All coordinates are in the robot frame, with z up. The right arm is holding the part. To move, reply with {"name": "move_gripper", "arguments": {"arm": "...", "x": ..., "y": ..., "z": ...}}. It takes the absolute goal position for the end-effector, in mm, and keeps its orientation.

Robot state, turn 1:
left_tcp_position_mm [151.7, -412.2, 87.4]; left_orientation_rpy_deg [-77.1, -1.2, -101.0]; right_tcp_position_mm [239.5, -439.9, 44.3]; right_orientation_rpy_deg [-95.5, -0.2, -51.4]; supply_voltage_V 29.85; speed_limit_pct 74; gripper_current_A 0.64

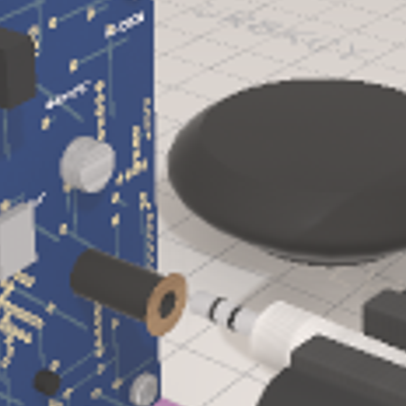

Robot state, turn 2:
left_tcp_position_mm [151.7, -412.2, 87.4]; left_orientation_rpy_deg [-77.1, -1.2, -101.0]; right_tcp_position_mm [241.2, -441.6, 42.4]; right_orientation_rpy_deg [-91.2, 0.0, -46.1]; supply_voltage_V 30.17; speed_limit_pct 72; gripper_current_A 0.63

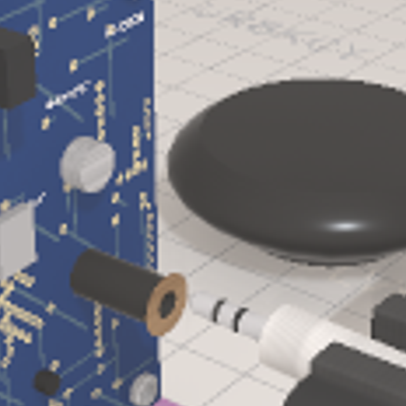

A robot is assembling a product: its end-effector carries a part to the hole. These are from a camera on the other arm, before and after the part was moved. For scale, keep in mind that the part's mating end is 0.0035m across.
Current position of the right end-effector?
[241.2, -441.6, 42.4]
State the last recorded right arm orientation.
[-91.2, 0.0, -46.1]
